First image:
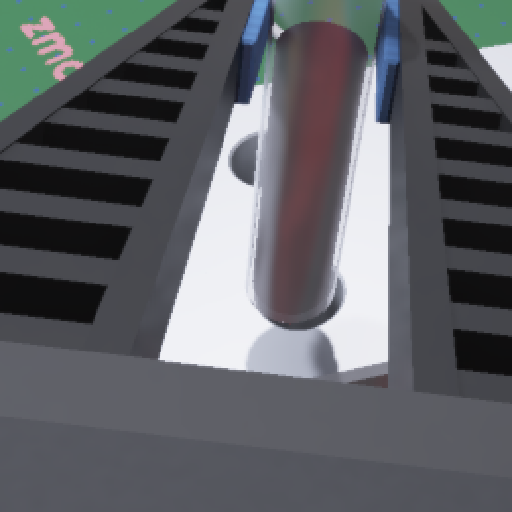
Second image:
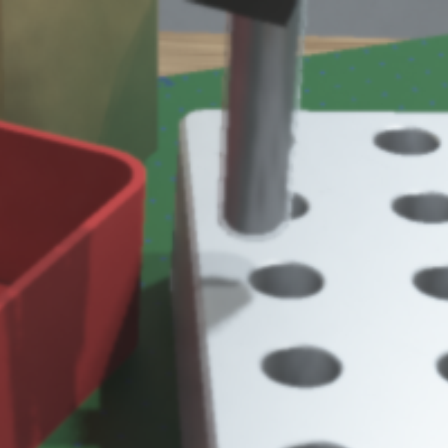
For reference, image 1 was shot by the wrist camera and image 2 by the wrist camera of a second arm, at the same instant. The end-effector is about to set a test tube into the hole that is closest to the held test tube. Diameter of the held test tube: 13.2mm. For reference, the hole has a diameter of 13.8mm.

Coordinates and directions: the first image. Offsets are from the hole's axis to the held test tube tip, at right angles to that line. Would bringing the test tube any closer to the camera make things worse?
Yes

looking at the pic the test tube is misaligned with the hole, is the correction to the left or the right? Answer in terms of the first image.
to the right

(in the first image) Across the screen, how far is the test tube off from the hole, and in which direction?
1.6 mm to the left

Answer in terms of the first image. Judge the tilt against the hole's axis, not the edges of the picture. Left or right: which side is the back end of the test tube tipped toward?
Right

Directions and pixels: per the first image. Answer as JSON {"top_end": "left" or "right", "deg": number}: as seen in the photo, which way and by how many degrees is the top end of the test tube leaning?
{"top_end": "right", "deg": 8}

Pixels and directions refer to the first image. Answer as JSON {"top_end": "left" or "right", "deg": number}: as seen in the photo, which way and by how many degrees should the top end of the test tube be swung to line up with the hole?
{"top_end": "left", "deg": 8}
